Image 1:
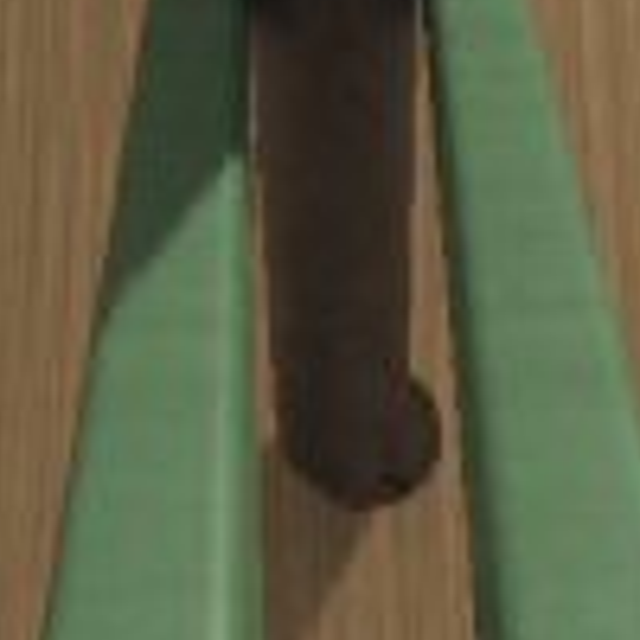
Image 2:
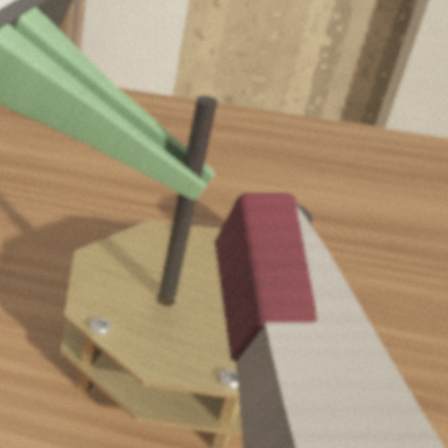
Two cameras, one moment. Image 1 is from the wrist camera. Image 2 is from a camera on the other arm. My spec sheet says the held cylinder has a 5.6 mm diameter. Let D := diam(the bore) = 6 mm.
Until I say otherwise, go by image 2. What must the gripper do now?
Shift the held cylinder 1.0 mm toward the viewer. Then slide it straight in.
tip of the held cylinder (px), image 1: (341, 422)
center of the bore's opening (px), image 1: (367, 433)
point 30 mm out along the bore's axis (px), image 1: (353, 144)
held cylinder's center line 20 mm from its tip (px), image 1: (337, 234)
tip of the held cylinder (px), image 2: (167, 294)
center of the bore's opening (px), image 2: (165, 299)
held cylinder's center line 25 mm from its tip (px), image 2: (181, 228)
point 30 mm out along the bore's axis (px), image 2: (181, 218)
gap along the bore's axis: 1.6 mm
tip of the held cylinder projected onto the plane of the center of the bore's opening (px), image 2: (166, 298)
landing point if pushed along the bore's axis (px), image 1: (342, 434)
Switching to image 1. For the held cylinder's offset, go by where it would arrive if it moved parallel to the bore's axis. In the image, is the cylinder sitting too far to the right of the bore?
No
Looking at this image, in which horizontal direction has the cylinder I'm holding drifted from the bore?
To the left.
